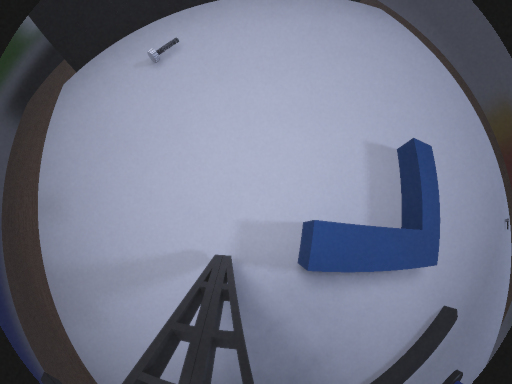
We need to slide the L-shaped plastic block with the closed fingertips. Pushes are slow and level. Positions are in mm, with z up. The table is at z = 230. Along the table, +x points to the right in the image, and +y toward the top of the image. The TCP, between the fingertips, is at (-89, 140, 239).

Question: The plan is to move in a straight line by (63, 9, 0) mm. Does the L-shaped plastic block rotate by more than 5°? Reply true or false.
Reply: false

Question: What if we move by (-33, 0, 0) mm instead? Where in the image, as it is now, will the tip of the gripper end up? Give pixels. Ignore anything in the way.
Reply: (171, 255)
